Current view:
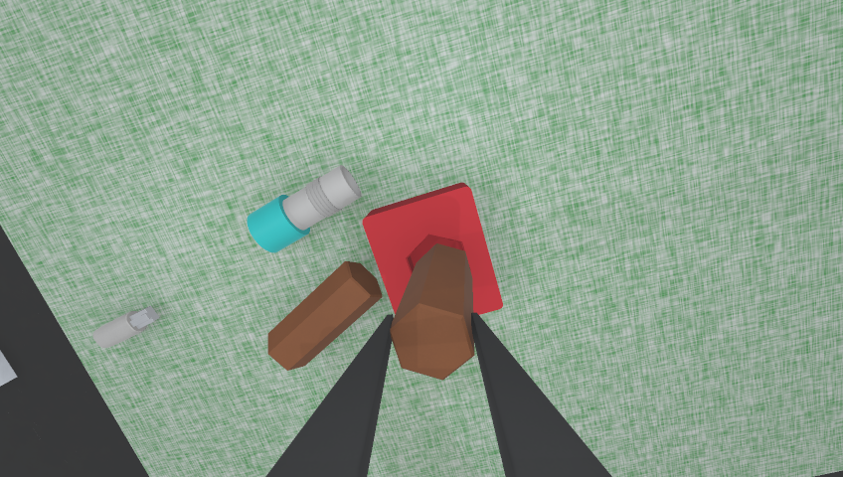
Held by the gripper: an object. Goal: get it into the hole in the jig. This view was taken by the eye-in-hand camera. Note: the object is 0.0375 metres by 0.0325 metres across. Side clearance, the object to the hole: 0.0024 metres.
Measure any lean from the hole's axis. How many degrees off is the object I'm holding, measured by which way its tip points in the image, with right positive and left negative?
6°

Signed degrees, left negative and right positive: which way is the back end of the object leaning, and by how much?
-6°

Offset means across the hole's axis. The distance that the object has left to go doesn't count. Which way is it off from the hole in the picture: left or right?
Right

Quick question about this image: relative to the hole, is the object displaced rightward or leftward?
It's displaced rightward.

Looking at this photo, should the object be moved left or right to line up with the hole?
It should be moved left.
